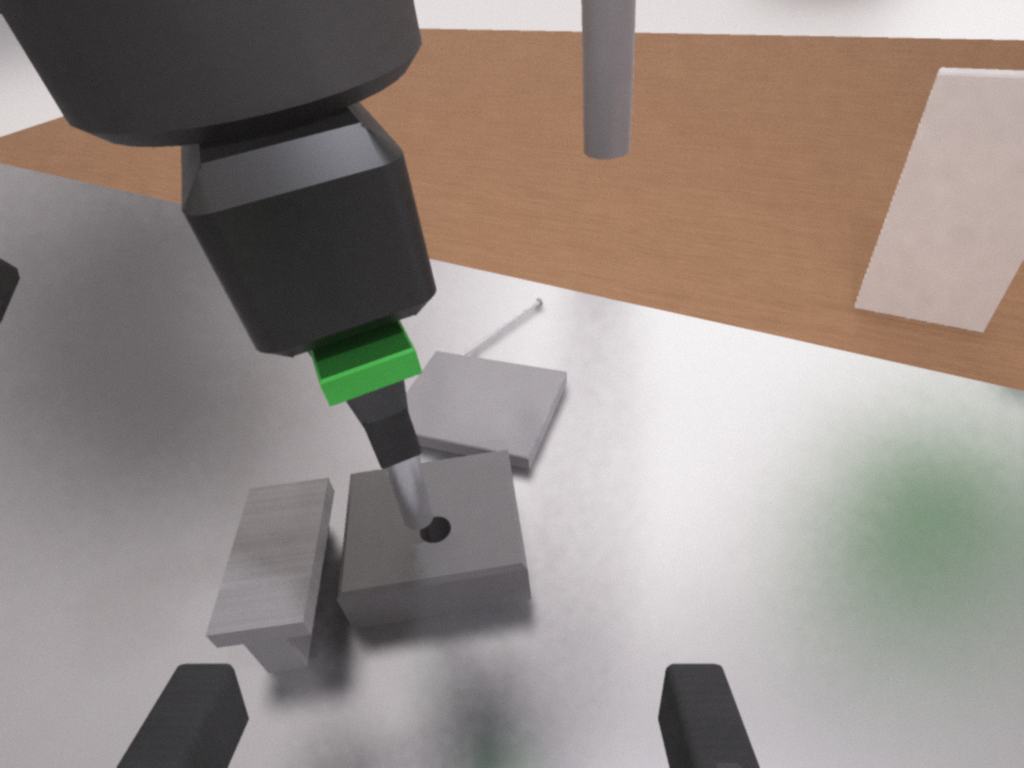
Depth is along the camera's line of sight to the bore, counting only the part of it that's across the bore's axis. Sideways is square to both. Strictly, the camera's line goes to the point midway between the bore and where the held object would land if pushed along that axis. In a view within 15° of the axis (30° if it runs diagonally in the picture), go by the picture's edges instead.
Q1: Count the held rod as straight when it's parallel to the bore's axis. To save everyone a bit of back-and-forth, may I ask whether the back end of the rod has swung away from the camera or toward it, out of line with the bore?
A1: Toward
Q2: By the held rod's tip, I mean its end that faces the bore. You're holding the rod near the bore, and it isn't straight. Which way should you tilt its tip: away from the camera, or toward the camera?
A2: toward
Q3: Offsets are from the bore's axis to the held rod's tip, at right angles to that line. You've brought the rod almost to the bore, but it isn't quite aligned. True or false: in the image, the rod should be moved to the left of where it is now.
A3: False
